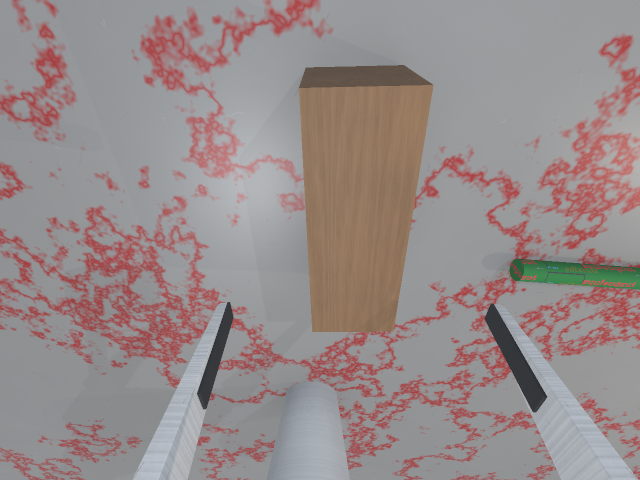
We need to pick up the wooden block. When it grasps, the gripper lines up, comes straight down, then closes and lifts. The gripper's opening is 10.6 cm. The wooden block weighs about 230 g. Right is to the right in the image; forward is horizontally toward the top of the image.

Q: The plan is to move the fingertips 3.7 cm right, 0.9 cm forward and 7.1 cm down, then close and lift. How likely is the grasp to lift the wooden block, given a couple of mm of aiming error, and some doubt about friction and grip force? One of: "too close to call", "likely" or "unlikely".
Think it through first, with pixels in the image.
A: Open fingertips: (321, 207) and (506, 207)
Their height above the table: 2.3 cm
Way in: a finger hits the wooden block at (319, 246).
Answer: unlikely

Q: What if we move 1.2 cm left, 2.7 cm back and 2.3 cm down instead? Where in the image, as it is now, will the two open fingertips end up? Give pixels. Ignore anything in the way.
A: (228, 311) and (431, 313)

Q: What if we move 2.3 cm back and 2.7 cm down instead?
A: (250, 301) and (453, 302)
